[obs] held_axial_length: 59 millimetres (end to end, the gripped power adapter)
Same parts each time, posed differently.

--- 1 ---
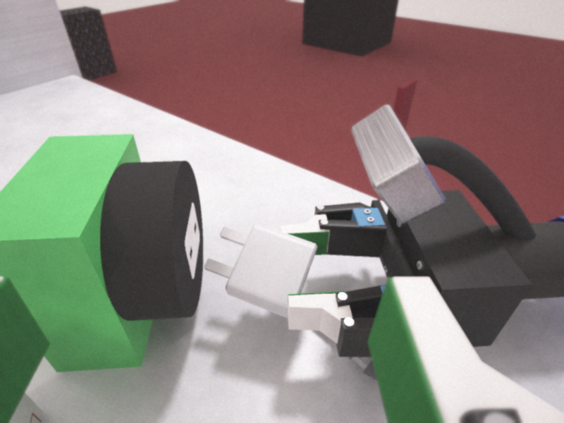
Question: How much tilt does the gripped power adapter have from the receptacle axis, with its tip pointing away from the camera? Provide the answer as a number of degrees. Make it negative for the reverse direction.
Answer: 12
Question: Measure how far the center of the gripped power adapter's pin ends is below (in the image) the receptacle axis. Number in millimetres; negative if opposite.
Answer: 5.2
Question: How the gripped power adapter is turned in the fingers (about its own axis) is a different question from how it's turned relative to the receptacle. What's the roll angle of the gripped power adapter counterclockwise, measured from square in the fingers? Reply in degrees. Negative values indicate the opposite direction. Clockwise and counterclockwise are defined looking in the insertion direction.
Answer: 27
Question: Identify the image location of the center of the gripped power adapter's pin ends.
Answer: (214, 247)
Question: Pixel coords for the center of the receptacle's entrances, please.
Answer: (193, 239)
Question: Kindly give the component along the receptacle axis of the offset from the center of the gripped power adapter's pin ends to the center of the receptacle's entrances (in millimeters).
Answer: 12.5

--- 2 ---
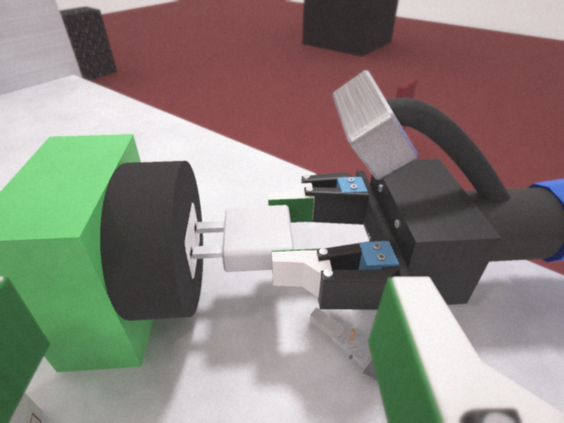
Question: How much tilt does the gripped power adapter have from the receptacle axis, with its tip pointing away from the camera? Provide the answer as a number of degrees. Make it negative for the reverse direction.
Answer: 0
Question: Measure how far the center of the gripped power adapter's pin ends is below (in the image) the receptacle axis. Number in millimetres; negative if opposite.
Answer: 0.0
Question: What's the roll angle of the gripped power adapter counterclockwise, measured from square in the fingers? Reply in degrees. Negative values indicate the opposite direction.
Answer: 0
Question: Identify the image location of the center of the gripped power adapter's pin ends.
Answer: (194, 239)
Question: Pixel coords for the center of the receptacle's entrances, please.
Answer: (193, 239)
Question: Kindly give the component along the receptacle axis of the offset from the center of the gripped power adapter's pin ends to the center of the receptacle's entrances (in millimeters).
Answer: 1.0

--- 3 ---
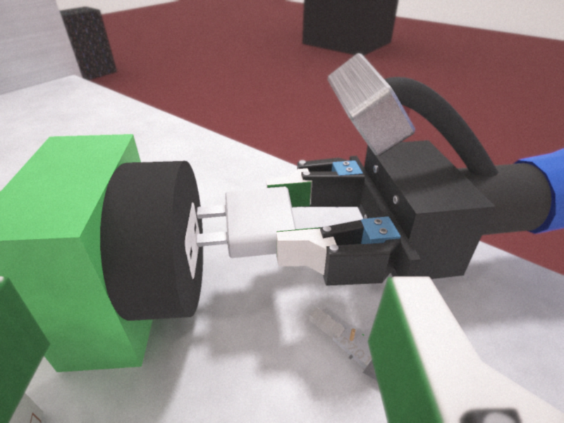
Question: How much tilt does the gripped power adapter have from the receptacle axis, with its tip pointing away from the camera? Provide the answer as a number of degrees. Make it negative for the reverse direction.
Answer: -3
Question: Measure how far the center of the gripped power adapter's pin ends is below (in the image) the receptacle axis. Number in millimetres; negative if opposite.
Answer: -8.1
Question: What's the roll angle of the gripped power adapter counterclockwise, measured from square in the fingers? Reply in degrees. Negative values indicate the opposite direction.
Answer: 10
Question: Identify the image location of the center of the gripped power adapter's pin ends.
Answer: (196, 226)
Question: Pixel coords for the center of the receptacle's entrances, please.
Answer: (193, 239)
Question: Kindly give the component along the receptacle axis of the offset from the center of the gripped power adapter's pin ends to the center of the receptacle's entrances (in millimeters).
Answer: 2.5

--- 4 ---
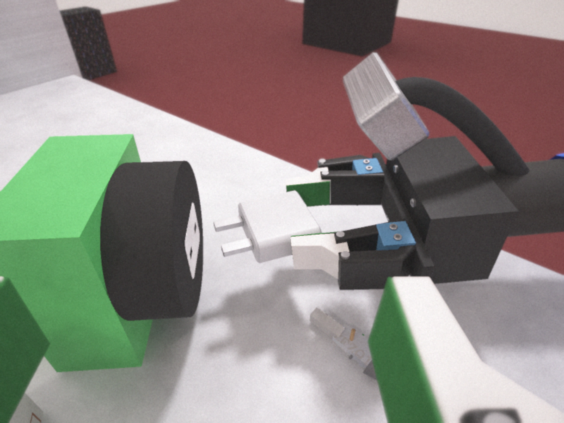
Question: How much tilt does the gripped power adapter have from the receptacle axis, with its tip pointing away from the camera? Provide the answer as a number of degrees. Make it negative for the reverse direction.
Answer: -12
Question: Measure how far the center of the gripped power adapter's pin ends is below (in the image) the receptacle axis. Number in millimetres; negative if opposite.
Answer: -0.1
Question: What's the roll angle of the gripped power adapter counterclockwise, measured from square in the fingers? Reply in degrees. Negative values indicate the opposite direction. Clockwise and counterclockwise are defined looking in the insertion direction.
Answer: 0
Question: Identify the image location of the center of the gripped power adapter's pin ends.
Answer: (218, 238)
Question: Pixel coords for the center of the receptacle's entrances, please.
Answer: (193, 239)
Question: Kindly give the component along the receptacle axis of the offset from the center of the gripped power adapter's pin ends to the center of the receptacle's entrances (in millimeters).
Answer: 15.4

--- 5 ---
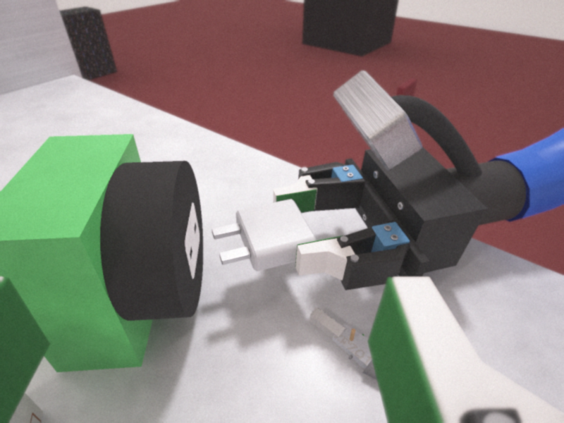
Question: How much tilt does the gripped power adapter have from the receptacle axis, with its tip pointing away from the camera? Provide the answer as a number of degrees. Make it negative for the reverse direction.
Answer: -13
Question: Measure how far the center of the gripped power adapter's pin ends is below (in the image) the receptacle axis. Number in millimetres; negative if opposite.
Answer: 4.6
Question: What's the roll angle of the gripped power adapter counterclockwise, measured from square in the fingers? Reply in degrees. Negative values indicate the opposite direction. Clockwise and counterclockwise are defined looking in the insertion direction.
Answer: 0
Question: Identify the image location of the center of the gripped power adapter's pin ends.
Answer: (216, 246)
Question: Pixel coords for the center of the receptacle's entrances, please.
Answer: (193, 239)
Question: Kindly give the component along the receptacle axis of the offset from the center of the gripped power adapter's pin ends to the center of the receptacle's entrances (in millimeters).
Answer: 13.3

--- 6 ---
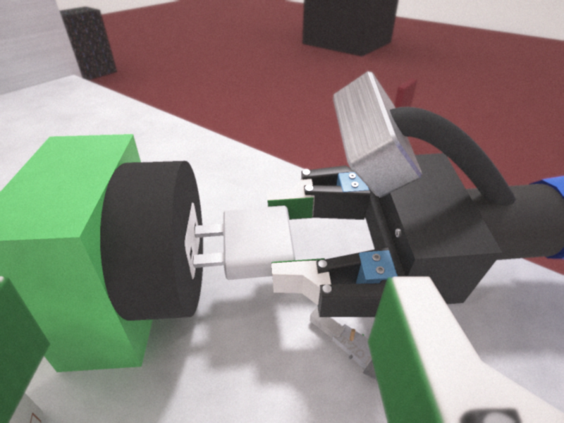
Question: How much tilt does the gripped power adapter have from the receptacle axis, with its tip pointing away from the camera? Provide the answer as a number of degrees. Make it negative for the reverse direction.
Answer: -2
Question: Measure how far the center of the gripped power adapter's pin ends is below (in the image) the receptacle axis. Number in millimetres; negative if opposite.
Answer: 3.9
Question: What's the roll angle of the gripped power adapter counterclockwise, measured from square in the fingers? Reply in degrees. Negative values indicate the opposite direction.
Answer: 0
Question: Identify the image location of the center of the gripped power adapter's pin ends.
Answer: (194, 246)
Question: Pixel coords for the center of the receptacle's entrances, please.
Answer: (193, 239)
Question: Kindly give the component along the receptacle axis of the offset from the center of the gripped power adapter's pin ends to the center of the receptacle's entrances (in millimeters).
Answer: 0.8

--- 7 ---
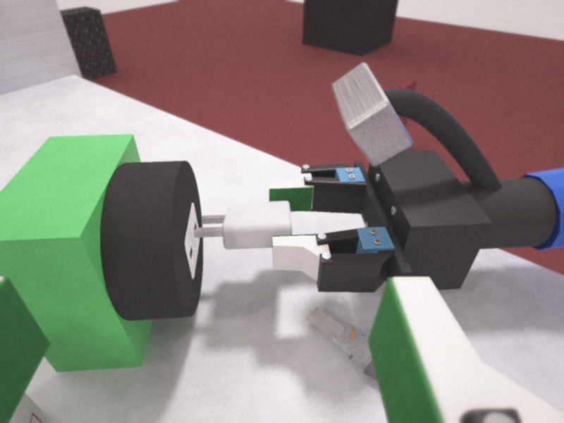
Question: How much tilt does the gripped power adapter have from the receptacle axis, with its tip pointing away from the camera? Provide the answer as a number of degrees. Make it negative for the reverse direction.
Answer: 3
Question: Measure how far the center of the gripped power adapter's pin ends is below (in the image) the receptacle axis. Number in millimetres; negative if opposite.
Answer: -8.5
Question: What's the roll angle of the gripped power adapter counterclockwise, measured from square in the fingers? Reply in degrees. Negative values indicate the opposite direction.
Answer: -20
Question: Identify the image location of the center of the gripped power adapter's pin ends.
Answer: (198, 226)
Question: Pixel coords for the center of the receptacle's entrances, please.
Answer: (193, 239)
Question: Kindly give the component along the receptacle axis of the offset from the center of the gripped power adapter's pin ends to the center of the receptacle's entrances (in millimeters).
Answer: 1.9

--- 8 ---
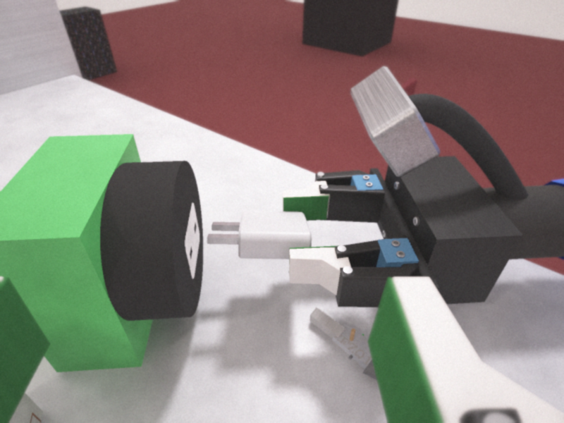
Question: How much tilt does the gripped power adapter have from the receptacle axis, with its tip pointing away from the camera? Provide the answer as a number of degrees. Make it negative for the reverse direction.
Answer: -1
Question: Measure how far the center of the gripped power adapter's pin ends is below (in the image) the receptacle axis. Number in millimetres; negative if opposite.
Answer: -4.2
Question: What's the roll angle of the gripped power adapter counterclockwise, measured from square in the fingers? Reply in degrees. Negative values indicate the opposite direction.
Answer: -22
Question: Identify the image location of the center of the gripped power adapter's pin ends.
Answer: (209, 232)
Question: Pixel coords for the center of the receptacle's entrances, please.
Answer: (193, 239)
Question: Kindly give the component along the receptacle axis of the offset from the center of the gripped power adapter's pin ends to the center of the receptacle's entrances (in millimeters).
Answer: 10.6
